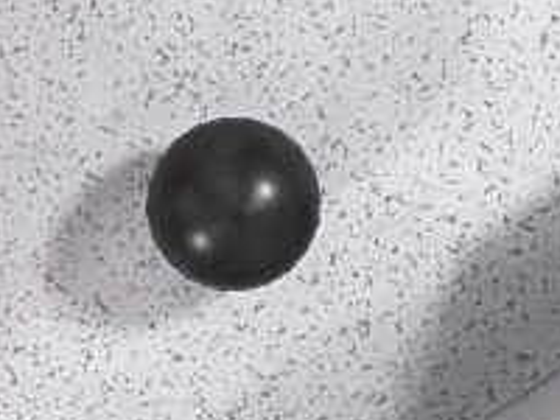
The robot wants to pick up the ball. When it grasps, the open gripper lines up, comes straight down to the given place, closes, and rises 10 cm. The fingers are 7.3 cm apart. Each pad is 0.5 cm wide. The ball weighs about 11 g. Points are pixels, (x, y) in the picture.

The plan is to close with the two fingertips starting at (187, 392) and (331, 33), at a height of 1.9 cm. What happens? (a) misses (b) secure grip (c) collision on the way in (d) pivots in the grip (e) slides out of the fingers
b
